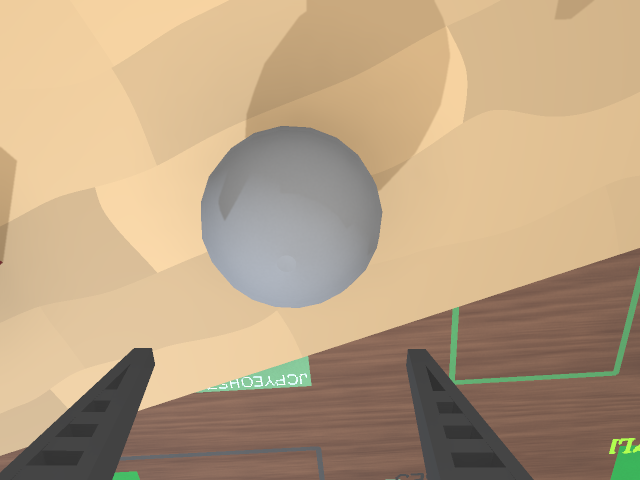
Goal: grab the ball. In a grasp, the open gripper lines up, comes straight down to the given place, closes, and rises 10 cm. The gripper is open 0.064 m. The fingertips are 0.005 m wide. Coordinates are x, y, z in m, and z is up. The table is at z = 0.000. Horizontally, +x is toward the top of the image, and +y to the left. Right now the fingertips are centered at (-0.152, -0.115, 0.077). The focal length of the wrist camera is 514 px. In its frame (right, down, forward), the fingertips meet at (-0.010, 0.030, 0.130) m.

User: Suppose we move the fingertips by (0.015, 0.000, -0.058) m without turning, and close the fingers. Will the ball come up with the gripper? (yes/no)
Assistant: yes

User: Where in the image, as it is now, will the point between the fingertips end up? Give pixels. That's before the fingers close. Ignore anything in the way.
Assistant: (291, 205)

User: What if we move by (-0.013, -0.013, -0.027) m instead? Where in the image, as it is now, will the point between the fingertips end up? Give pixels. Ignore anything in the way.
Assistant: (329, 329)

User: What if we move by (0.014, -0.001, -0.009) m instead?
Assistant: (286, 291)
